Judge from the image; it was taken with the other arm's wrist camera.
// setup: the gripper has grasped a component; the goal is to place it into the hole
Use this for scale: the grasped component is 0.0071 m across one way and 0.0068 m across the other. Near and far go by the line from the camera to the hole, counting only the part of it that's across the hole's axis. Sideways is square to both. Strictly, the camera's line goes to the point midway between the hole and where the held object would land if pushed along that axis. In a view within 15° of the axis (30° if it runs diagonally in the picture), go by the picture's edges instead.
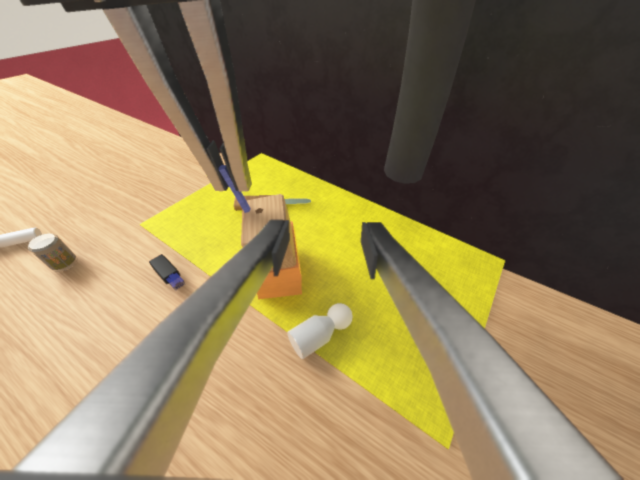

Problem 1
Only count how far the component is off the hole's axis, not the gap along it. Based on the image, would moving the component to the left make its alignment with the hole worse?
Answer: Yes

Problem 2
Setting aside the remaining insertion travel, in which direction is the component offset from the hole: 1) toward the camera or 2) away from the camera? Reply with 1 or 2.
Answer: 2

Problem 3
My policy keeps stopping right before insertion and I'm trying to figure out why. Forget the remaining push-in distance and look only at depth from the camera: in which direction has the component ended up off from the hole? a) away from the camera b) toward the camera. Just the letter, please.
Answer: a

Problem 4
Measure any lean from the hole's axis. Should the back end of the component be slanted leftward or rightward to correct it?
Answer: It should be slanted rightward.

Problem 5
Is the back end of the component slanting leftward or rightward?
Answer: It slants leftward.

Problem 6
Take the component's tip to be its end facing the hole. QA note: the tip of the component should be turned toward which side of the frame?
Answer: Left
